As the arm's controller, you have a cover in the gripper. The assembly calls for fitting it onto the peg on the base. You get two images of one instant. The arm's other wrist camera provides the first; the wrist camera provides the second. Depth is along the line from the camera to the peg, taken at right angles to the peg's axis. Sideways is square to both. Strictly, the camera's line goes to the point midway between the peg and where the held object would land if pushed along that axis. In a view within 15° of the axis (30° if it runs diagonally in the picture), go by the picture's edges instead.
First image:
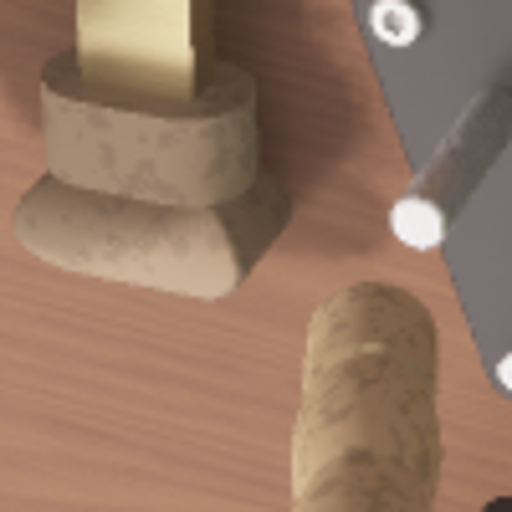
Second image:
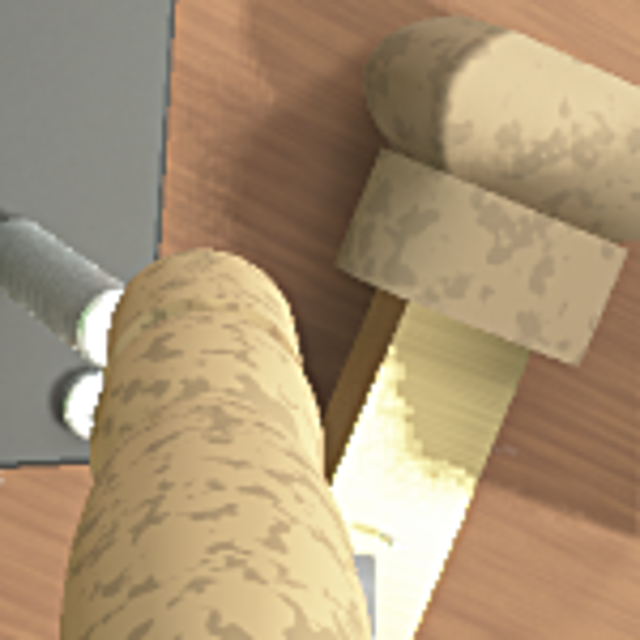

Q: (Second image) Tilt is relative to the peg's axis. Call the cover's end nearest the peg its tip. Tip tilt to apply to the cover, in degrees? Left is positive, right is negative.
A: +20.7°
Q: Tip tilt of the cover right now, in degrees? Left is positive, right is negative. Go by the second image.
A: -20.7°
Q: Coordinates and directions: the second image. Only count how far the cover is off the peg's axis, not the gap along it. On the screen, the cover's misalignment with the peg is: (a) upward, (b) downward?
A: (a) upward
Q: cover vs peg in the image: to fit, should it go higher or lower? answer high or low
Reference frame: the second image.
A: low
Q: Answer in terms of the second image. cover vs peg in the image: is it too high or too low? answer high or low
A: high
